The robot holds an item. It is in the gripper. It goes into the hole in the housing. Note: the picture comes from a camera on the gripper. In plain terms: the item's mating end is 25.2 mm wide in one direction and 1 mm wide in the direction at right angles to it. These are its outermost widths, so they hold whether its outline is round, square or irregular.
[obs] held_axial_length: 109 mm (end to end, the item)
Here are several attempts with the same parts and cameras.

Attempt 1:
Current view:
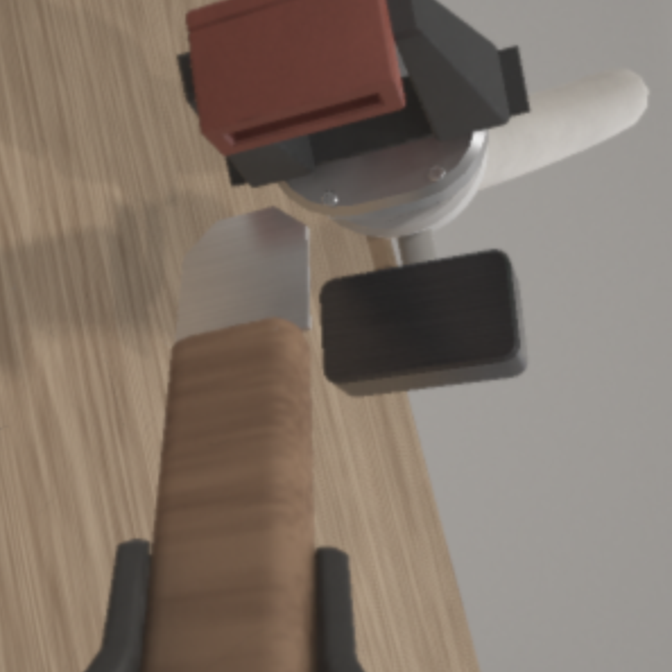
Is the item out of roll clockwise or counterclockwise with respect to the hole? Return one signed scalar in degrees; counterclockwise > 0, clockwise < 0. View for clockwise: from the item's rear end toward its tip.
1
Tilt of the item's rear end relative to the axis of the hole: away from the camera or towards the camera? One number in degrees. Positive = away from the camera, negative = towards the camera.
-28
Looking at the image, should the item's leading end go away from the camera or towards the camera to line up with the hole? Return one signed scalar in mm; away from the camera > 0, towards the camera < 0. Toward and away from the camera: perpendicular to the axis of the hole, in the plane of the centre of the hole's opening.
-8.4
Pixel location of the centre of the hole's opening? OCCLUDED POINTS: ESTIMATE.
[303, 120]
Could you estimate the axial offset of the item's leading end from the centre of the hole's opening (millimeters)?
13.5 mm

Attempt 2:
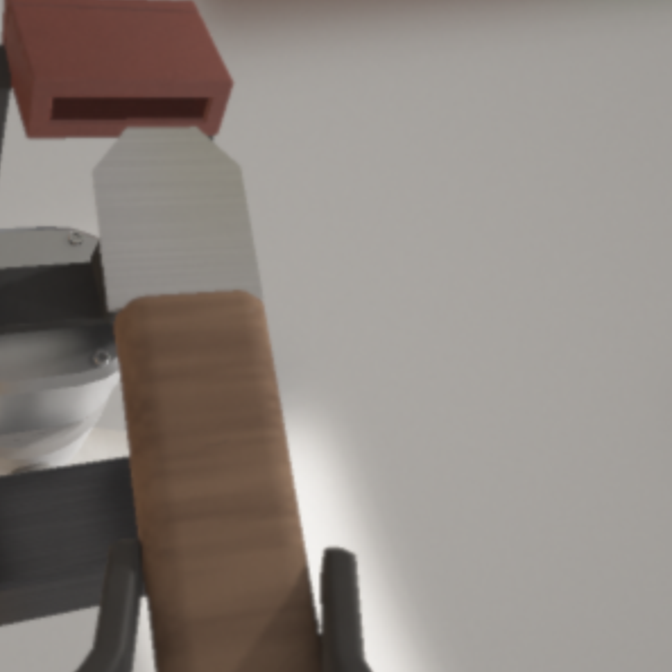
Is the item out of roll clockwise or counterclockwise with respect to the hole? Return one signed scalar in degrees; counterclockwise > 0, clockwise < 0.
7
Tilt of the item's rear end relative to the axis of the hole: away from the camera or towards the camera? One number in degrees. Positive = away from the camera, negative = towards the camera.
13
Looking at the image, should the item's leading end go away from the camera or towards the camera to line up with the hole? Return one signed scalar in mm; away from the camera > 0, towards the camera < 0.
4.1
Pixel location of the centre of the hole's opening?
[132, 110]
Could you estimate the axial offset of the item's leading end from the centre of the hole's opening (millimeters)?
11.1 mm

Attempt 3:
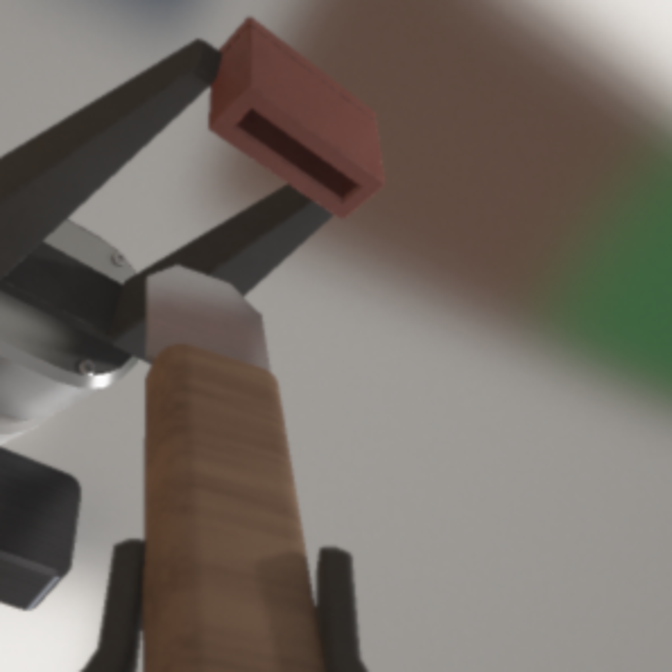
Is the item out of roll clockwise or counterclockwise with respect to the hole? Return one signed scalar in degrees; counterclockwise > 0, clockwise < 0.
13
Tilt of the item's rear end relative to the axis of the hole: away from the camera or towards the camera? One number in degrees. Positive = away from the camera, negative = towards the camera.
-10
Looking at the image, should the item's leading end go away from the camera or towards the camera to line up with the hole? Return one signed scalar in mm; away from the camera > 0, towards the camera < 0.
-19.8
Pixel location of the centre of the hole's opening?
[299, 157]
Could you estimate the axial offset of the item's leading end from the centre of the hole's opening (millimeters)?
13.8 mm
